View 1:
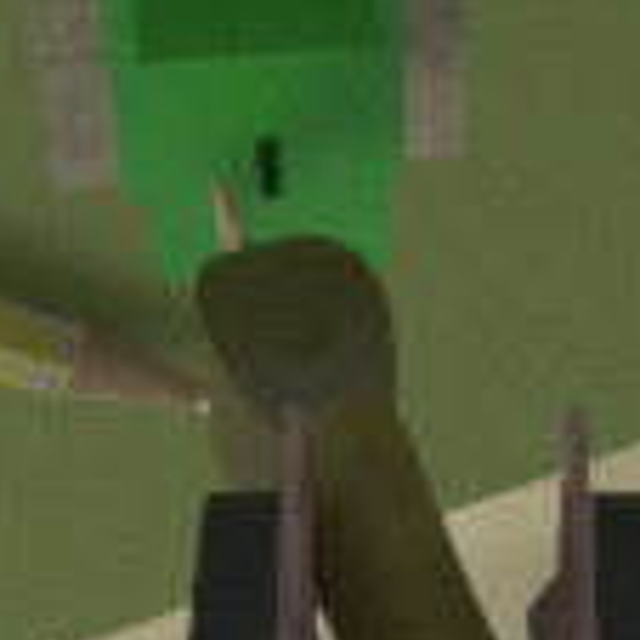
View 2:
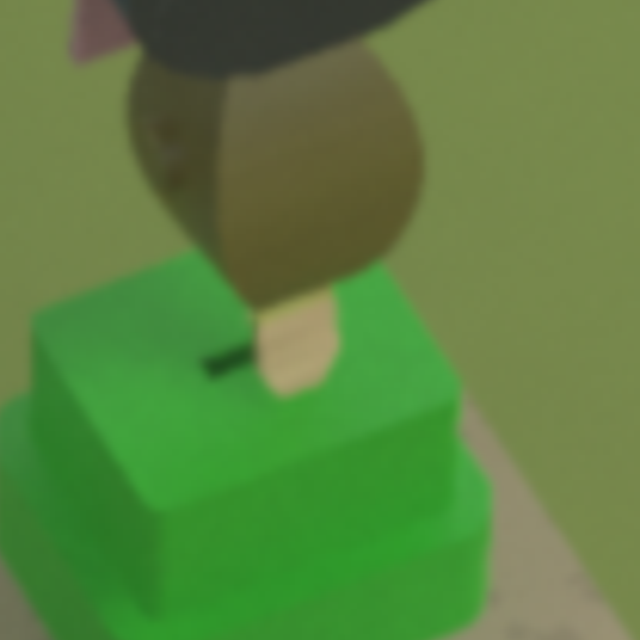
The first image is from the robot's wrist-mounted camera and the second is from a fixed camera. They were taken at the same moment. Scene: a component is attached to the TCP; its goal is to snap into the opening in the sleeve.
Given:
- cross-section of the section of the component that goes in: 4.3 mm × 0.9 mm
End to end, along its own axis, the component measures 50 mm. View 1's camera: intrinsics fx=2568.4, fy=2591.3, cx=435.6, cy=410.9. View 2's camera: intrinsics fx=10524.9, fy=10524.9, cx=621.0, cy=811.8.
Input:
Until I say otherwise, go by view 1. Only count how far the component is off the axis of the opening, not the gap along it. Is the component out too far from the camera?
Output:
Yes
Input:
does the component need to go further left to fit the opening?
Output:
no
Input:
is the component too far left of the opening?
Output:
yes
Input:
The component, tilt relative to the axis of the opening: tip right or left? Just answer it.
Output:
left
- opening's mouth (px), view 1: (269, 169)
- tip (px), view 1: (216, 193)
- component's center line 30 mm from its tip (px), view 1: (378, 558)
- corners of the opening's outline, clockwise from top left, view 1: (257, 141), (277, 139), (281, 196), (261, 198)
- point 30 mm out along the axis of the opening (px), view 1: (314, 557)
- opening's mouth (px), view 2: (245, 354)
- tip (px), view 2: (299, 387)
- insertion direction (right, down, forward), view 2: [-0.05, 0.60, 0.80]
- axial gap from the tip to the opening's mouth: 0.2 mm
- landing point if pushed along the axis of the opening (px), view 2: (299, 389)
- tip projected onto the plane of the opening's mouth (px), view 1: (216, 190)
